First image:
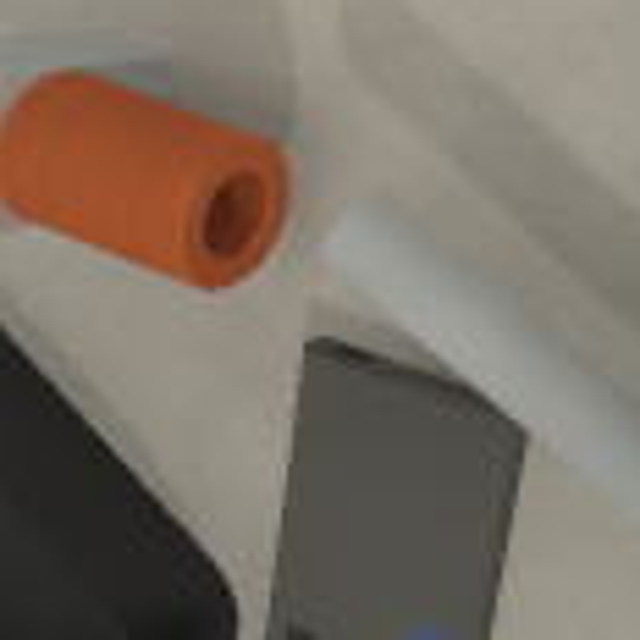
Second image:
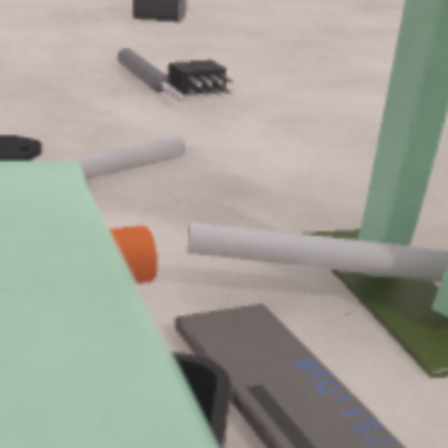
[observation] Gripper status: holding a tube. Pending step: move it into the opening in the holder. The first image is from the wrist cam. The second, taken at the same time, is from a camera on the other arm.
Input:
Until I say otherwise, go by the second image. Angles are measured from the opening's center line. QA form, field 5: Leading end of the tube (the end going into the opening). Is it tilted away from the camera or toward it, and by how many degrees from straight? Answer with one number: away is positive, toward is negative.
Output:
18°
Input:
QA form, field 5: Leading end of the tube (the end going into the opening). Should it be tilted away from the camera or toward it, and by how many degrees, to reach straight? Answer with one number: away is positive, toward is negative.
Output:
-18°
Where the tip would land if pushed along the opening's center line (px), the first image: (235, 181)
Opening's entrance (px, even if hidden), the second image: (148, 253)
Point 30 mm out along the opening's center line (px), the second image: (259, 240)
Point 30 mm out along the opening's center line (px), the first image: (539, 331)
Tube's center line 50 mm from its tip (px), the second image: (392, 260)
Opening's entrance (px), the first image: (239, 215)
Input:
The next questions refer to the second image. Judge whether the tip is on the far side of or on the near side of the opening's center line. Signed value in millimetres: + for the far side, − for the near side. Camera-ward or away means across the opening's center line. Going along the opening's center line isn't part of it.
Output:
2
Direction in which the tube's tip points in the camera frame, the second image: [-0.99, -0.10, 0.13]
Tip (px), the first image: (355, 226)
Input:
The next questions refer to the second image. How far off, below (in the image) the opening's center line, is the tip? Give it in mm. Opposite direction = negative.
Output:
-3
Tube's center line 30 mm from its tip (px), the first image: (627, 451)
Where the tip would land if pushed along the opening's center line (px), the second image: (143, 242)
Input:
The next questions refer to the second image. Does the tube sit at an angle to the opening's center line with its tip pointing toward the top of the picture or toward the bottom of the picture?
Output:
Up
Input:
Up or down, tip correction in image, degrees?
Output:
Down 13°
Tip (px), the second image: (188, 237)
